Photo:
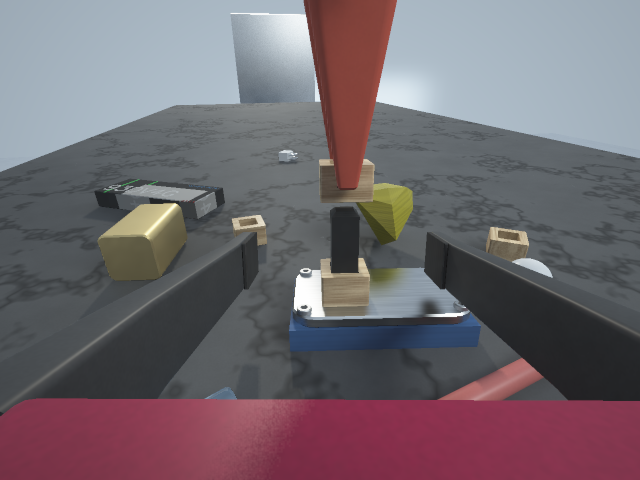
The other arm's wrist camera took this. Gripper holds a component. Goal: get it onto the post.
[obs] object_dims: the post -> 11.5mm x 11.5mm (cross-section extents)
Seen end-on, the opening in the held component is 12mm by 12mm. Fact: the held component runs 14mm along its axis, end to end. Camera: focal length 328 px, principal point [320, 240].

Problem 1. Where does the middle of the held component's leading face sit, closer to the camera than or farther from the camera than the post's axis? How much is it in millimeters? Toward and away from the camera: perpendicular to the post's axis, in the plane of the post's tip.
0.0 mm
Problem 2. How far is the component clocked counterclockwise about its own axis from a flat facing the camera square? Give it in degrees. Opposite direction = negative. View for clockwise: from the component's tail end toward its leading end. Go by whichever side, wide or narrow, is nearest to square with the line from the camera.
+5
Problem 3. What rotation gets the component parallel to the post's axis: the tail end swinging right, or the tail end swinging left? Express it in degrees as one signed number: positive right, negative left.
0
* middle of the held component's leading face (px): [344, 197]
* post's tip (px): [344, 208]
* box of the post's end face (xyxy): [334, 206, 354, 211]
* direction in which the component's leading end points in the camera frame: [0.01, 0.94, 0.34]
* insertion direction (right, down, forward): [0.01, 0.94, 0.34]
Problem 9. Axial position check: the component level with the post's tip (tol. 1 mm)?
no
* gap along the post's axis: 5.1 mm
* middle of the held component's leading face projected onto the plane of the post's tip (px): [344, 208]
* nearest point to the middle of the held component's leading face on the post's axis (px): [344, 197]
